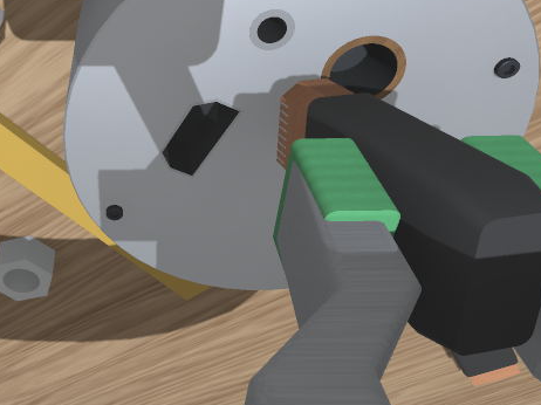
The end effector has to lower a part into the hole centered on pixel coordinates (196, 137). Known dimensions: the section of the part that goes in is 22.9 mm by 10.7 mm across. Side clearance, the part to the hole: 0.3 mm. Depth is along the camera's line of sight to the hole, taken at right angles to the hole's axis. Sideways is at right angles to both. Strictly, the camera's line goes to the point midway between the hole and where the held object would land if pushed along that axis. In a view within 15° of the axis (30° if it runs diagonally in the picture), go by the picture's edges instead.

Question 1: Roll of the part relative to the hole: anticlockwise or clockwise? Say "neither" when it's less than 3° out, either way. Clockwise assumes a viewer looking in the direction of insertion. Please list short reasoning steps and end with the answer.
Across its tip, its midline runs from [296, 170] to [303, 80]
Matched to the hole, that would run from [276, 168] to [324, 83]
So it's rolled about 27° anticlockwise
Final answer: anticlockwise
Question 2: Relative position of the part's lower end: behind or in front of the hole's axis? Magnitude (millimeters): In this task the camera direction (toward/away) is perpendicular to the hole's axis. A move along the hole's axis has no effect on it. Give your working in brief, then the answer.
Tip at [299, 126], hole at [196, 137]
Gap along the axis ≈ 8.4 mm
Pushed straight in, it lands at [289, 106]
Its miss has a component of 0.9 px toward the viewer
Scale that way ≈ 3.16 px/mm
Offset = 0.9 / 3.16 = 0.3 mm
Final answer: 0.3 mm in front
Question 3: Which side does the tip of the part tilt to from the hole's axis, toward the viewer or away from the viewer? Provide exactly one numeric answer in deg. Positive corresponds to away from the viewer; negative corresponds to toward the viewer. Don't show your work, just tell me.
9
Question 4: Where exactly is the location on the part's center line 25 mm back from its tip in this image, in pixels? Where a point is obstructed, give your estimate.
[366, 178]
